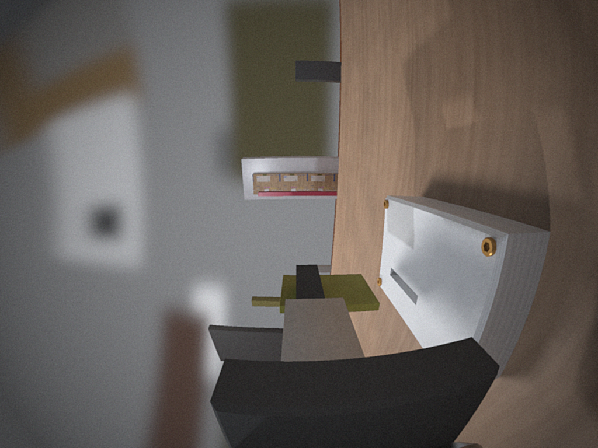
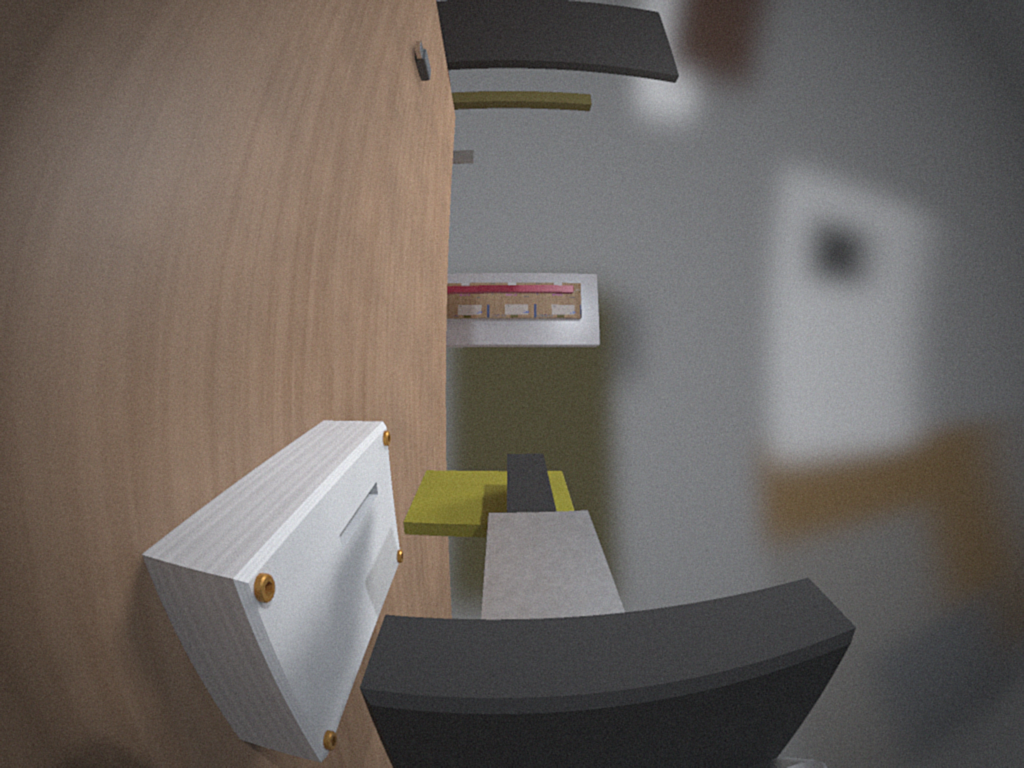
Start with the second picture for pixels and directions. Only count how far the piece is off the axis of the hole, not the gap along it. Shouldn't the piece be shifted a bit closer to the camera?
Yes
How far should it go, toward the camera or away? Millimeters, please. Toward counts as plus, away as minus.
+1.5 mm
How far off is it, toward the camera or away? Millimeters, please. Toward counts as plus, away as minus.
-1.5 mm
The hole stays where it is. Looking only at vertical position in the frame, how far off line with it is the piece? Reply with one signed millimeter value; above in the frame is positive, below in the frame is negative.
+5.6 mm
